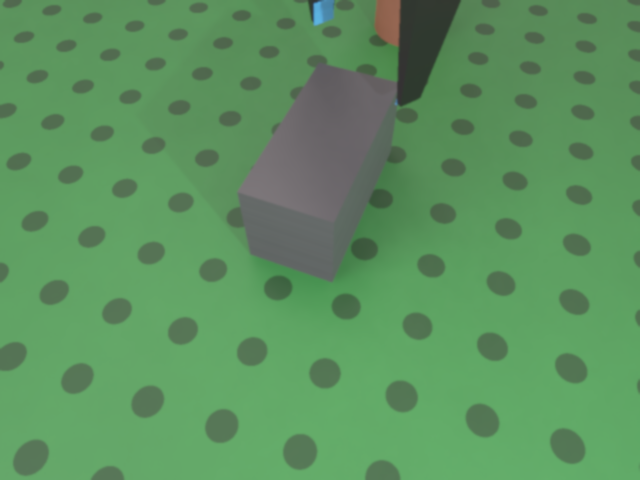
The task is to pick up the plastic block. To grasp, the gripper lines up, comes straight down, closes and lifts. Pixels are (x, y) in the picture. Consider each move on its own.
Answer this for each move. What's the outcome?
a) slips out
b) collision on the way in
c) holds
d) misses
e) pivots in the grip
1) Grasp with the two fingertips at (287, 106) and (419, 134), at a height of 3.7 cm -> e
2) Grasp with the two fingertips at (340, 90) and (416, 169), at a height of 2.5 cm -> a
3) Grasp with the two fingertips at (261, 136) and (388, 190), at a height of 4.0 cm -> c
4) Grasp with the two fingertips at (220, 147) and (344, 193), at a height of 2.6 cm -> b
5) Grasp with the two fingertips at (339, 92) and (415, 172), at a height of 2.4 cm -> a
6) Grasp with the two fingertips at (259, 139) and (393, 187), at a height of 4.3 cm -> c
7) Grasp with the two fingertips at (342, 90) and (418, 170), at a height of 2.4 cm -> a
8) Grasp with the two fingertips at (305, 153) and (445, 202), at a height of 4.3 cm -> b
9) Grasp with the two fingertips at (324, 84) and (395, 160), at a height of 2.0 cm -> a
